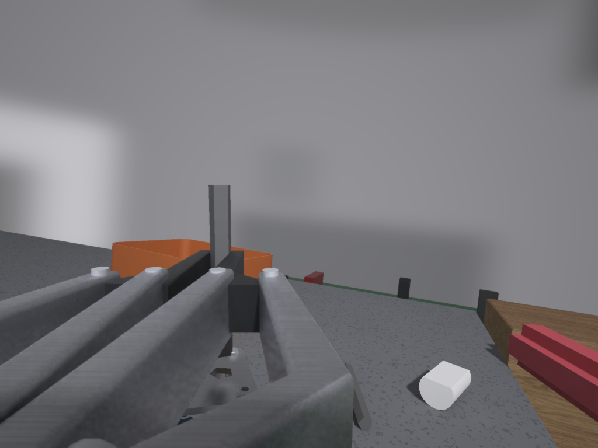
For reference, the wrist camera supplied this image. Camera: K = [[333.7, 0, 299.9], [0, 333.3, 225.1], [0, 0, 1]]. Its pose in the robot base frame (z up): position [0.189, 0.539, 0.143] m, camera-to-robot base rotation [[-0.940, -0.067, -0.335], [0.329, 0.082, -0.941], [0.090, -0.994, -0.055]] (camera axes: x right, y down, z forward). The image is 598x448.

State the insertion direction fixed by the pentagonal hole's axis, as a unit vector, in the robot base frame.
[0.00, 0.00, -1.00]

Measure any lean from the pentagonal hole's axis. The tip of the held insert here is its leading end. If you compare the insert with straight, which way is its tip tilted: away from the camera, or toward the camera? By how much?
Away from the camera, 3 degrees

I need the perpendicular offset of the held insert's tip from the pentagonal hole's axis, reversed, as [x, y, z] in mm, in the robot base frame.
[-0.1, 0.0, 0.0]

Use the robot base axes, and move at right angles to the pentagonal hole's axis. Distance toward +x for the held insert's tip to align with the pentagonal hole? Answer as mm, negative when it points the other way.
-0.1

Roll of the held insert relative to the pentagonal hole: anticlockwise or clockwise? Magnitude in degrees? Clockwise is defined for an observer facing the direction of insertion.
19° clockwise

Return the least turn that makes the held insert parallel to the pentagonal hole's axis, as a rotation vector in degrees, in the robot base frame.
[2, -6, 0]

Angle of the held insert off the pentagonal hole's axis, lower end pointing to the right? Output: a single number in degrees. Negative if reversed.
5

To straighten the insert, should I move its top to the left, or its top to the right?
Top to the right

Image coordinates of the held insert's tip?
(223, 352)

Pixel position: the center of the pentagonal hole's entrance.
(221, 372)

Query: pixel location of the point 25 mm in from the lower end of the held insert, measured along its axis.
(221, 296)

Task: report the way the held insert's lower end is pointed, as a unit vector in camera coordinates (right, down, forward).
[-0.01, 0.99, 0.12]

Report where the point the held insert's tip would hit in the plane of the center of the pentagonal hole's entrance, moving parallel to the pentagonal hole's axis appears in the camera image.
(221, 372)

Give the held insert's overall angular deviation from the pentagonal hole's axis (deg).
6
